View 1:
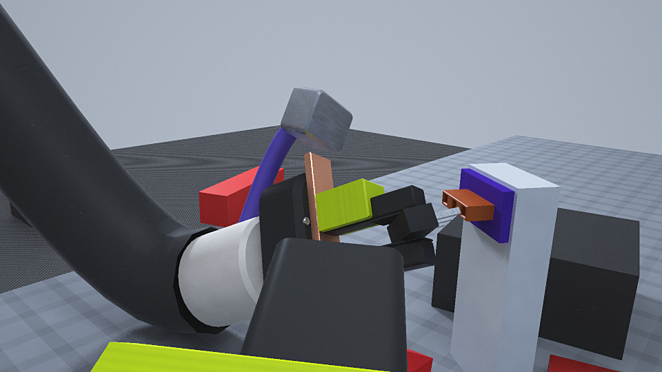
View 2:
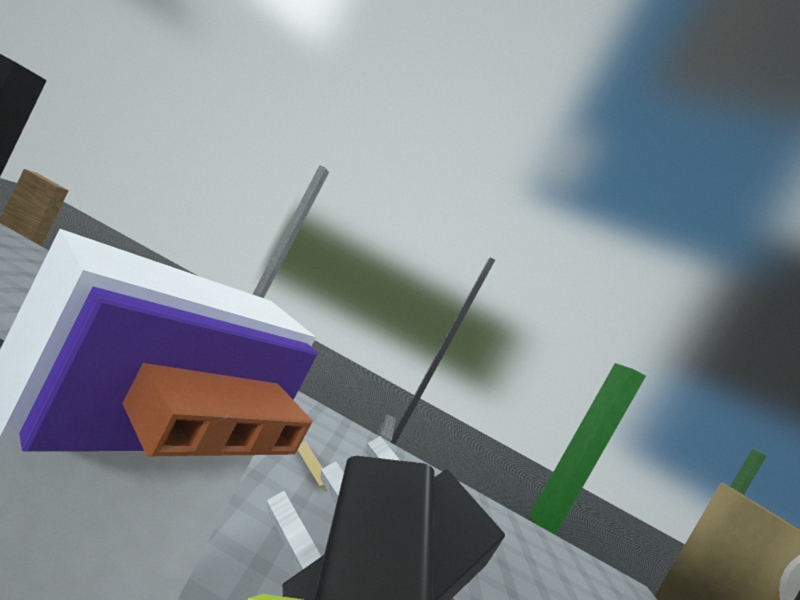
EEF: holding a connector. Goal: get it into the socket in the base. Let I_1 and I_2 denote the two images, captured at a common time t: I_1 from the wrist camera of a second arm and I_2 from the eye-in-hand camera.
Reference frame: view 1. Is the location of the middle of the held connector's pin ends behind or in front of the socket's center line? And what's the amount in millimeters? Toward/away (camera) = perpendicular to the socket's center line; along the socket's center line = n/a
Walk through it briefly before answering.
View 1: leading end at (450, 217), socket at (453, 205)
View 2: leading end at (328, 470), socket at (243, 437)
Let g be the gap along the axis, d the offset away from view 1's camera, and s the offset downward in view 1
s ≈ 6.8 mm
In view 1 it looks 2.0 mm out along the axis: 0.9 g + 0.43 d - 0.01 s = 2.0
In view 2 it looks 9.4 mm across the axis (right is positive): -0.84 d - 0.54 s = 9.4
Solving: g = 9.7 mm, d = -15.6 mm
So: 15.6 mm in front

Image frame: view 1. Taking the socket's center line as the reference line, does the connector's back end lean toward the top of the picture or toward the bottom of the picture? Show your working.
Leading end at (450, 217)
30 mm back along its center line: (401, 229)
If it were straight, that would be at (400, 219)
The difference has a component of 9.2 px toward the bottom of the picture
At about 1.82 px/mm, that's 9.2 / 1.82 = 5.1 mm
Its back end leans asin(5.1 / 30) = 10° that way, so its leading end points toward the top of the picture
So: down

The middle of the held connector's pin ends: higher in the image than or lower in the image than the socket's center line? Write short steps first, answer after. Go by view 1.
Leading end at (450, 217), socket at (453, 205)
Gap along the axis ≈ 9.7 mm
Pushed straight in, it lands at (466, 216)
Its miss has a component of 11.7 px toward the bottom of the picture
Scale that way ≈ 1.72 px/mm
Offset = 11.7 / 1.72 = 6.8 mm
So: lower

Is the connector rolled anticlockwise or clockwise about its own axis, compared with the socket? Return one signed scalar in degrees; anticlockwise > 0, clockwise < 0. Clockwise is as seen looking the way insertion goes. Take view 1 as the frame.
36
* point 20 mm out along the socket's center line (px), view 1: (422, 206)
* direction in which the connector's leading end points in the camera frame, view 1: [0.96, -0.21, 0.21]
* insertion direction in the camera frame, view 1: [0.98, -0.04, 0.21]
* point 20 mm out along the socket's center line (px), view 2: (296, 508)
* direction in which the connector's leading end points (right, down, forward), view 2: [-0.61, -0.54, 0.59]
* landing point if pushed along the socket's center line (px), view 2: (304, 442)
